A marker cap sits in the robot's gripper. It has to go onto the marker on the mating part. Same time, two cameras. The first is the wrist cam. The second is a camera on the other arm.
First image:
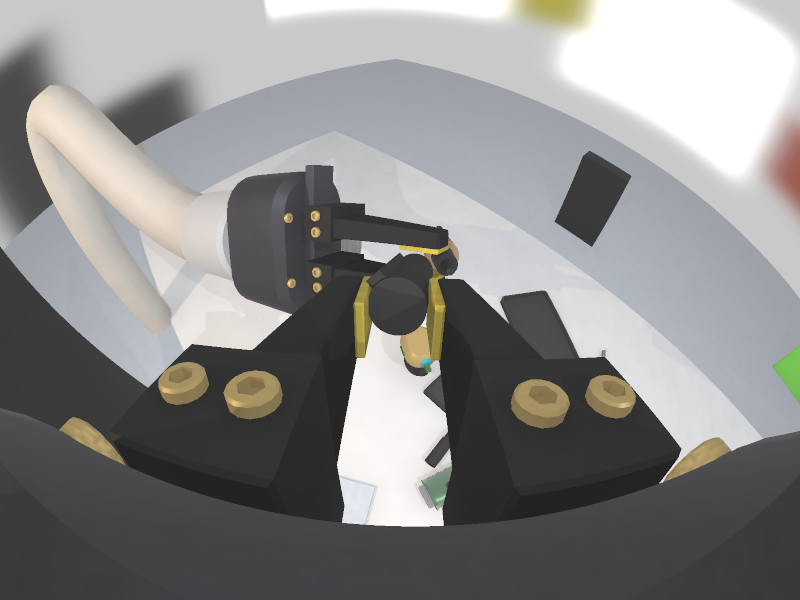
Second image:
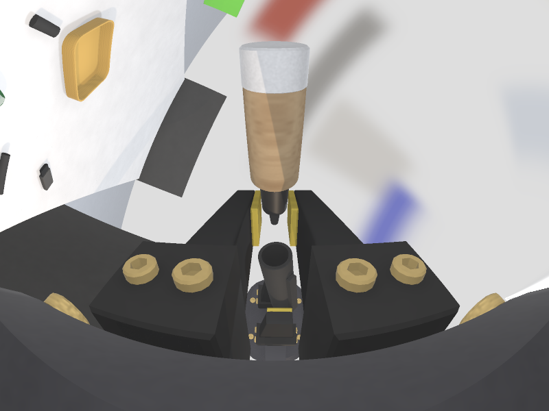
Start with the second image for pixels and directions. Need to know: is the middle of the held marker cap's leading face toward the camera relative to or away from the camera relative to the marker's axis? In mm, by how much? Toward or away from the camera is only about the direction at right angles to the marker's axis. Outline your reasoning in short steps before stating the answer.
The second image: leading end at [275, 254], marker at [274, 222]
The first image: leading end at [414, 271], marker at [450, 271]
Let g be the gap along the axis, d the offset away from the second image's camera, and s the offset to the right in the second image
s ≈ 0.2 mm
In the second image it looks 13.9 mm out along the axis: 0.59 g - 0.8 d = 13.9
In the first image it looks -6.4 mm out along the axis: 0.31 g + 0.49 d - 0.82 s = -6.4
Solving: g = 3.4 mm, d = -14.9 mm
So: Toward, 14.9 mm

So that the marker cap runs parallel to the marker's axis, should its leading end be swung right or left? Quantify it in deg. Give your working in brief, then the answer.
Leading end at [275, 254]
50 mm back along its center line: [283, 300]
If it were straight, that would be at [274, 291]
The difference has a component of 8.1 px right
At about 1.63 px/mm, that's 8.1 / 1.63 = 5.0 mm
Its back end leans asin(5.0 / 50) = 6° that way, so its leading end points left
So: Right, 6°

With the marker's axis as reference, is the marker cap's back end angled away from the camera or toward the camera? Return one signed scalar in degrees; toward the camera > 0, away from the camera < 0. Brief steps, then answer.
Leading end at [275, 254]
50 mm back along its center line: [283, 300]
If it were straight, that would be at [274, 291]
The difference has a component of 9.3 px toward the camera
At about 1.52 px/mm, that's 9.3 / 1.52 = 6.1 mm
Its back end leans asin(6.1 / 50) = 7° that way, so its leading end points away from the camera
So: 7
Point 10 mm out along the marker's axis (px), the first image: [453, 278]
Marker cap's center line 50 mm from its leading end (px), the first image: [397, 306]
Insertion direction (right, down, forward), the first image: [0.01, -0.36, 0.93]
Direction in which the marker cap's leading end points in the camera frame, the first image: [0.13, -0.26, 0.96]
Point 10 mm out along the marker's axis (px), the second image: [274, 234]
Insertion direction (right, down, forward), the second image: [0.00, -0.65, -0.76]
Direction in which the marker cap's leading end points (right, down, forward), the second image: [-0.10, -0.74, -0.67]
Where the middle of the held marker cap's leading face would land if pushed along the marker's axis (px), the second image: [275, 251]
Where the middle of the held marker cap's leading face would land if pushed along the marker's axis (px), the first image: [414, 269]

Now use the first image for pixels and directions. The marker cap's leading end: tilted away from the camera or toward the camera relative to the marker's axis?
Away

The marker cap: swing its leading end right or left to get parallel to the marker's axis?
Left
